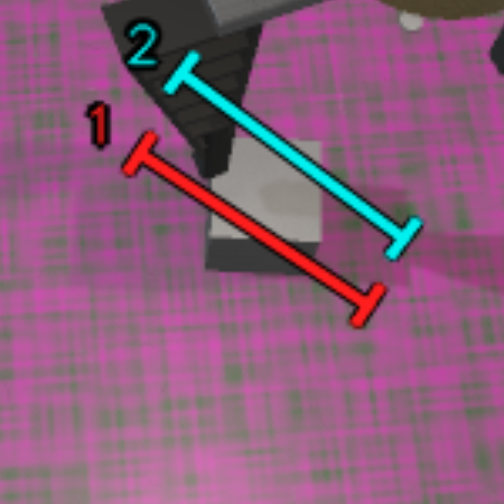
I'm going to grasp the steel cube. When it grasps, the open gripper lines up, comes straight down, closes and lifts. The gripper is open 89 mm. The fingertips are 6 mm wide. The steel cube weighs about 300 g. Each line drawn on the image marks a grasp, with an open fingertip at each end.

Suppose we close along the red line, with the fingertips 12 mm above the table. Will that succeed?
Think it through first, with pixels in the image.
Open fingertips: (139, 153) and (368, 305)
Way in: clear.
The fingers overlap it by 22 mm from their tips.
Width at the pads: 41 mm
Once gripped, the pads press on it about 15° from head-on.
Weight: about 300 g
Center of mass: (261, 207), 7 mm horizontally from the middle of where it's gripped
The pads can hold that.
Answer: Yes
